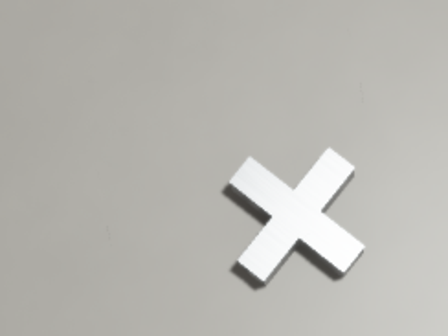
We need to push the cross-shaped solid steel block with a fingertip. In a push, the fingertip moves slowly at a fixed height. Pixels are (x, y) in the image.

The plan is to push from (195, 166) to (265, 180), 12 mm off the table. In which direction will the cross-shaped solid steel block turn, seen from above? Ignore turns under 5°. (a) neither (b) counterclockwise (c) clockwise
c
